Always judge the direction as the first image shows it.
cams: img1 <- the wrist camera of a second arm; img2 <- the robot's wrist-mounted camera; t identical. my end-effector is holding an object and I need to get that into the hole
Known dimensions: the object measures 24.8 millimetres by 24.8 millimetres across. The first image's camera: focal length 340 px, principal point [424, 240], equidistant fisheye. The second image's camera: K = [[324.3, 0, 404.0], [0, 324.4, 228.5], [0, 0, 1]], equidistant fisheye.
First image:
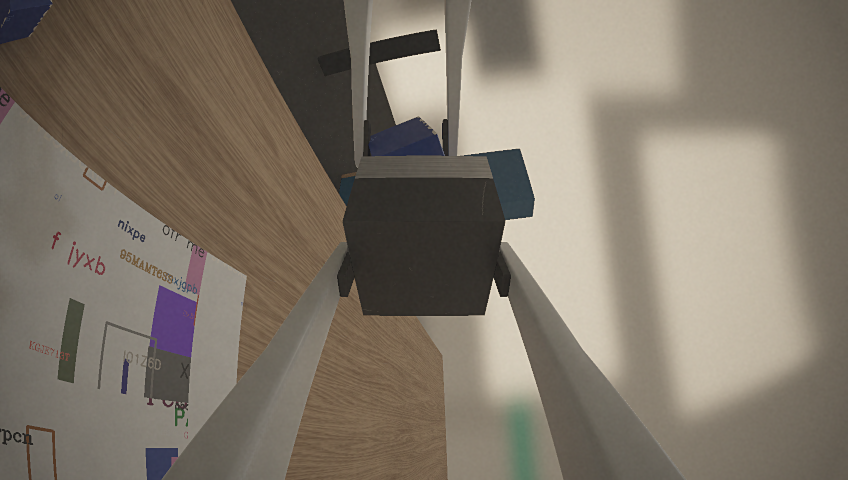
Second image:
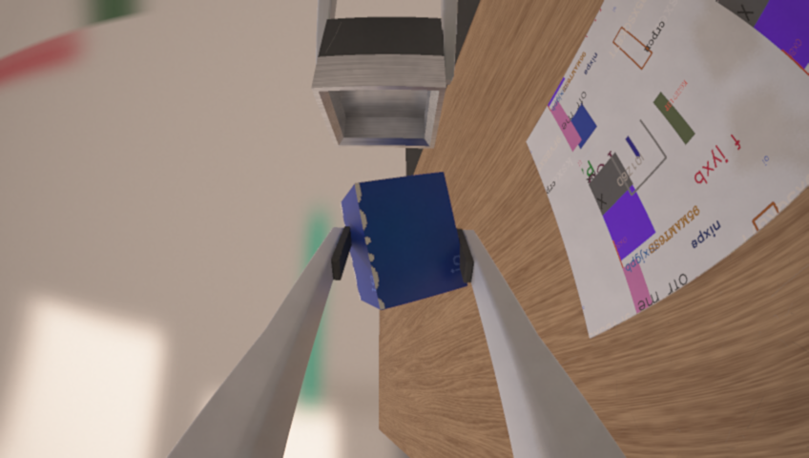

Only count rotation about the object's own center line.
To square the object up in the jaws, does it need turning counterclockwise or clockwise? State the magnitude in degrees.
19° clockwise
